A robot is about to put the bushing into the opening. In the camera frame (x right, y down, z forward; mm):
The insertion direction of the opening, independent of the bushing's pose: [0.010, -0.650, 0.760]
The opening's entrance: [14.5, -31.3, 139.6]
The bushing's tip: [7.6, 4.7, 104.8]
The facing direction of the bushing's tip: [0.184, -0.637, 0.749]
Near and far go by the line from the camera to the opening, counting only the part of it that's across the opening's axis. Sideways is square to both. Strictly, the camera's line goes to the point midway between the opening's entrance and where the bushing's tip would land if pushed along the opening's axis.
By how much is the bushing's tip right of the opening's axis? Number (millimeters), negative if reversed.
-7.1

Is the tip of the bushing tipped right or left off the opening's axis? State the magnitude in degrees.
Right, 10 degrees

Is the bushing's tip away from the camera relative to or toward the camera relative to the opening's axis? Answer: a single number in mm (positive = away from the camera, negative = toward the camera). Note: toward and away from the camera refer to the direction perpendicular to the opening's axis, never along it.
3.8

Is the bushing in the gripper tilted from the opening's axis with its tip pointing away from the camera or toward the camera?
Away
